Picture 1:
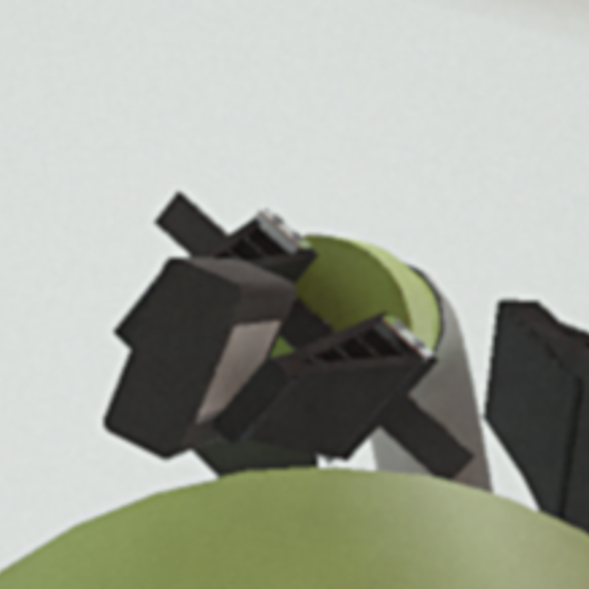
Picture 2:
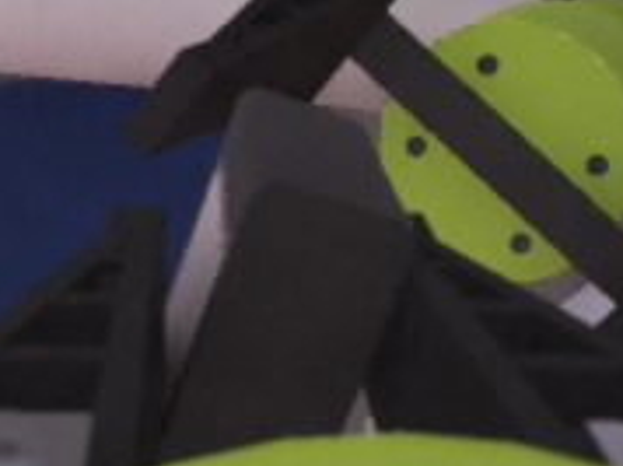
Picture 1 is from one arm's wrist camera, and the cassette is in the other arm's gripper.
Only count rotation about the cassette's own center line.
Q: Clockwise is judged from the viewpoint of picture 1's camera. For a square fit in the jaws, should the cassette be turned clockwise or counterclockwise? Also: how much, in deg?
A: Clockwise, 18 degrees

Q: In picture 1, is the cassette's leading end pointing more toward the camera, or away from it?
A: Toward

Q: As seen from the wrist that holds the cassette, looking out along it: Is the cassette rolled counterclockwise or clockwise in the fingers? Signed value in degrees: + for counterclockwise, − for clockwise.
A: -18

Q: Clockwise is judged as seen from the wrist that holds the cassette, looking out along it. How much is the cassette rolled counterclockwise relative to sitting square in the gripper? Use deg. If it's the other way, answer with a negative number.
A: -18

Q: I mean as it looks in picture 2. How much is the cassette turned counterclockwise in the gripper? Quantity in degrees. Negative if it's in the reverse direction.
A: -18
